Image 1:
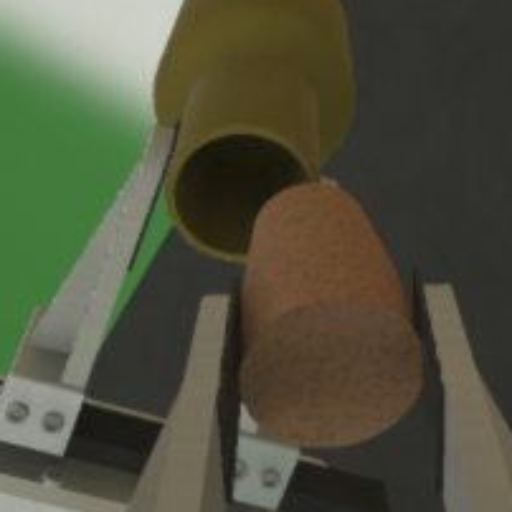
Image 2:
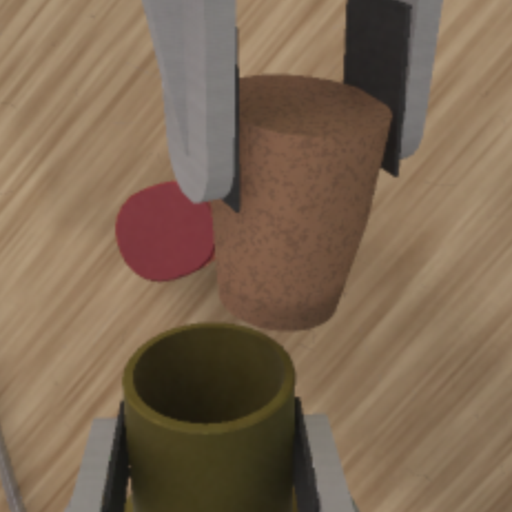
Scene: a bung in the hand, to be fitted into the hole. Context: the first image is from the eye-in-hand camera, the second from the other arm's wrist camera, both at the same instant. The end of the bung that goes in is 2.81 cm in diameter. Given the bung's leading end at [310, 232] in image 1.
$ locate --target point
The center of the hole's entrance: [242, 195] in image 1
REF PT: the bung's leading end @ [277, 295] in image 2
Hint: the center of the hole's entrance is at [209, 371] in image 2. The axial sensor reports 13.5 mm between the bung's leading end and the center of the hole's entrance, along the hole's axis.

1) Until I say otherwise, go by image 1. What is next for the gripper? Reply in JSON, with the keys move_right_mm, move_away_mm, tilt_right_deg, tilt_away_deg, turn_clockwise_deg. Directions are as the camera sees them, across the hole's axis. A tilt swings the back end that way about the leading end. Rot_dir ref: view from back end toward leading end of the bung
{"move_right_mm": -14.0, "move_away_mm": 0.3, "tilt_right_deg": -5, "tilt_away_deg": -2, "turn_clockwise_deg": 0}

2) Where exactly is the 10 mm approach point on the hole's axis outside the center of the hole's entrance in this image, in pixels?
[239, 221]

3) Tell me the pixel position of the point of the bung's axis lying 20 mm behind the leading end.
[321, 298]

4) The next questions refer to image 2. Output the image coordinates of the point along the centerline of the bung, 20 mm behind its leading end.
[290, 200]

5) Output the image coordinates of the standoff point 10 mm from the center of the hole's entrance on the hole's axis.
[207, 327]

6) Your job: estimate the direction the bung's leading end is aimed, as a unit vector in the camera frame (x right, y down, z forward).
[-0.09, 0.90, 0.42]

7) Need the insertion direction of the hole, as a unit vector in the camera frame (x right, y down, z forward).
[0.01, 0.91, 0.41]

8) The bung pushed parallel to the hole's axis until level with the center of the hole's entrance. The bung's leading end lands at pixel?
[277, 354]

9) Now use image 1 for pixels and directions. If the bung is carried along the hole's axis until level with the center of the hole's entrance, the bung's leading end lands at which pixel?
[309, 197]
